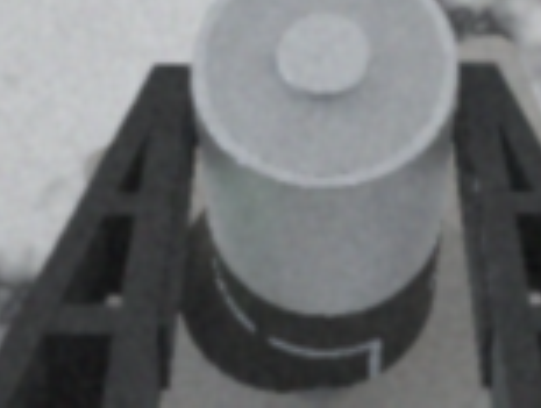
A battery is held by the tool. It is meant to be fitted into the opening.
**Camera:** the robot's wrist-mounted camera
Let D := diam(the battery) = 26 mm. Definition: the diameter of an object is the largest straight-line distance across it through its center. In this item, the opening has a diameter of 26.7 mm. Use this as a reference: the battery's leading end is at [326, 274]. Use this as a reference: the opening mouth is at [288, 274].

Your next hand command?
Move the battery 5 mm left and 1 mm away from the camera. Then guide it straight in.
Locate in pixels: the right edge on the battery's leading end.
[434, 265]
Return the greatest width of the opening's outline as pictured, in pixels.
229 px
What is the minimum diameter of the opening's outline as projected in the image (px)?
221 px
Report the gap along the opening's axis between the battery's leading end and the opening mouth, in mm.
0 mm
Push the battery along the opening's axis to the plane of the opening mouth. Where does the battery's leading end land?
[326, 276]
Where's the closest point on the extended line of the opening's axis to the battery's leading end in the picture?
[287, 273]
